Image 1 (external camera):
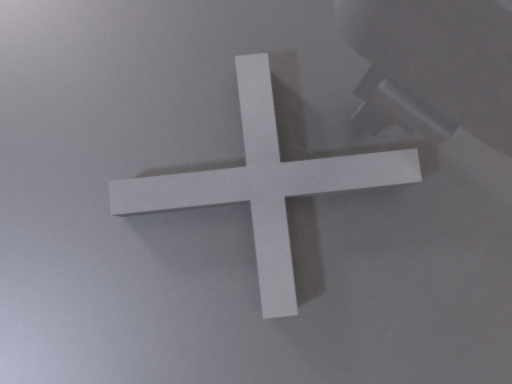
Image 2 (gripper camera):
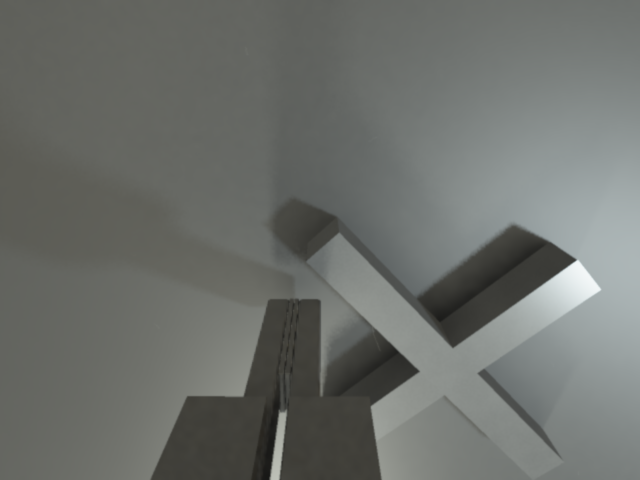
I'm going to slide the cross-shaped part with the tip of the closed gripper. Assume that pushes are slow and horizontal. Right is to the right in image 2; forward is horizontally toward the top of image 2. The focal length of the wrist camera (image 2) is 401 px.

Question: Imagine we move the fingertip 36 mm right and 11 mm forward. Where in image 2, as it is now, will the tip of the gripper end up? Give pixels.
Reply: [397, 286]

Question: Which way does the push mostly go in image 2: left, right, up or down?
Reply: right

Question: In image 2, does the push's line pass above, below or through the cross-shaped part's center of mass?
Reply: Above it

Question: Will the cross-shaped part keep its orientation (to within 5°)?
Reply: No.
